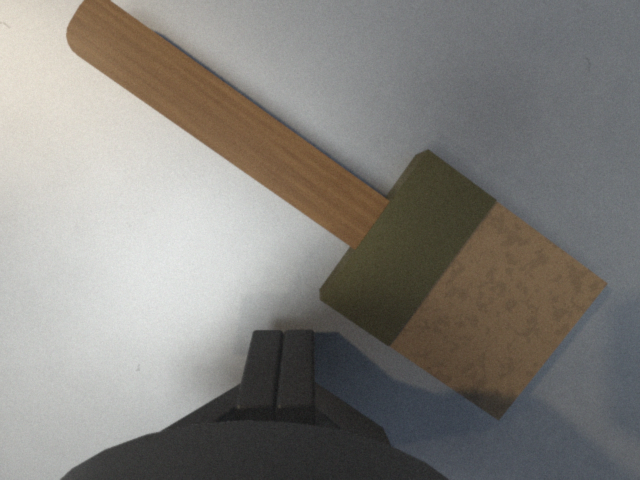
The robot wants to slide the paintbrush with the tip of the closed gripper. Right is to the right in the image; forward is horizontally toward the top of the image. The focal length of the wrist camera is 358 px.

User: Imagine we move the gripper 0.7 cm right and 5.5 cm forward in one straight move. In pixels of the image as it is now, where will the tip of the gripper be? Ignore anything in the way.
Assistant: [304, 189]

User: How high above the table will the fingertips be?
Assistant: 0.6 cm

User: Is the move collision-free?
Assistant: No.
